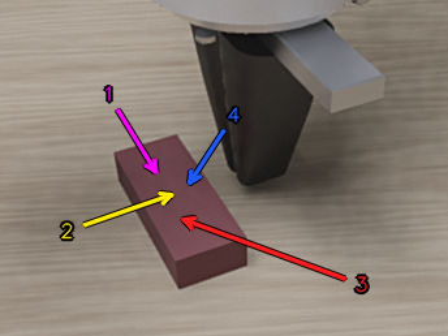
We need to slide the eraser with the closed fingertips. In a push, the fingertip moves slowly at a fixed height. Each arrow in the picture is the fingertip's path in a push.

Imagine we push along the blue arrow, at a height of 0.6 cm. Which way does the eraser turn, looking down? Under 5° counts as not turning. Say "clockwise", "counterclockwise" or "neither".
counterclockwise
